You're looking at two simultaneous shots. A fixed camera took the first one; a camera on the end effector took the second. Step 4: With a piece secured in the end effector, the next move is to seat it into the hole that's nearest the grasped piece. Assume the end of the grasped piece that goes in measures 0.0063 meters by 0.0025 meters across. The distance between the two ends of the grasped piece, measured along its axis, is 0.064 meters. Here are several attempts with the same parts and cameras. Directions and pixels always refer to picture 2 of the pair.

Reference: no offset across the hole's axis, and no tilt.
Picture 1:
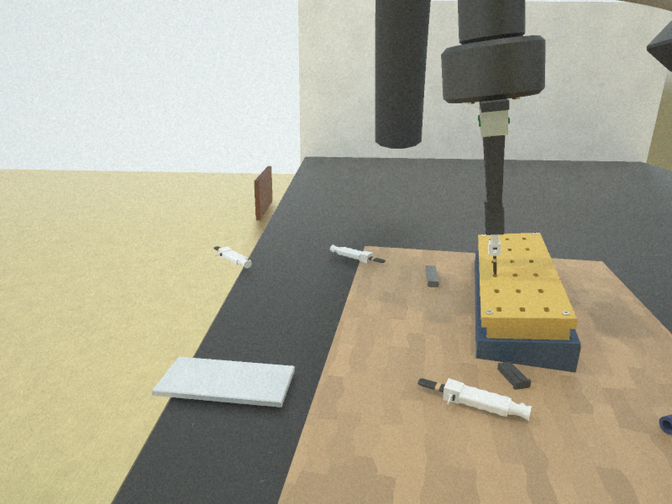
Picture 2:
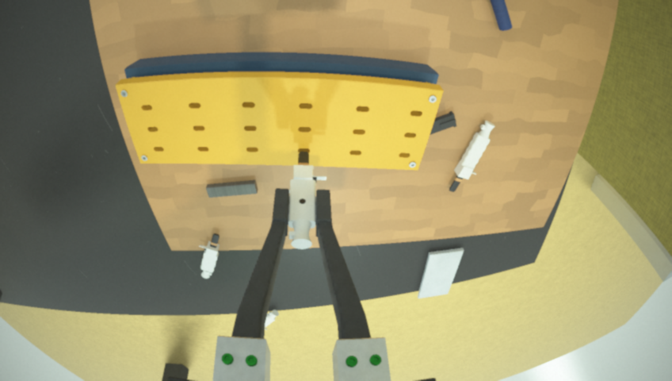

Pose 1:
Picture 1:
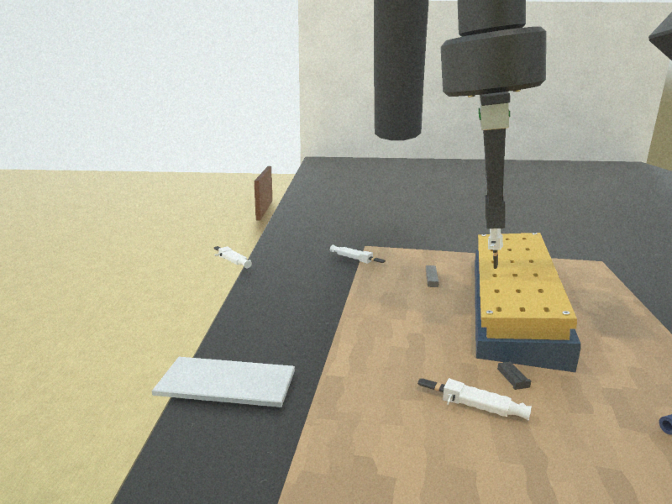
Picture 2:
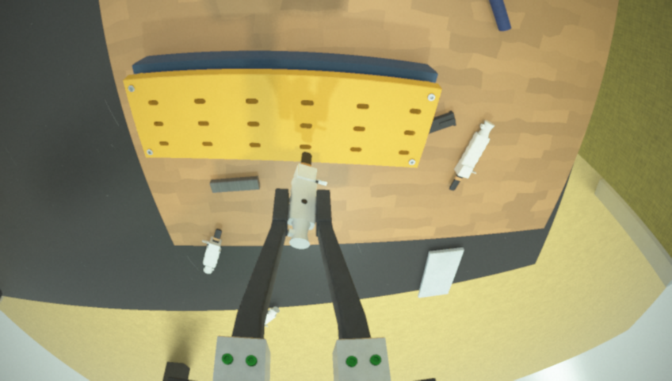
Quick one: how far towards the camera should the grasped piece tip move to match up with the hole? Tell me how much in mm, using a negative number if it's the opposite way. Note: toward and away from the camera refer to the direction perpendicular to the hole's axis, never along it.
-0.5
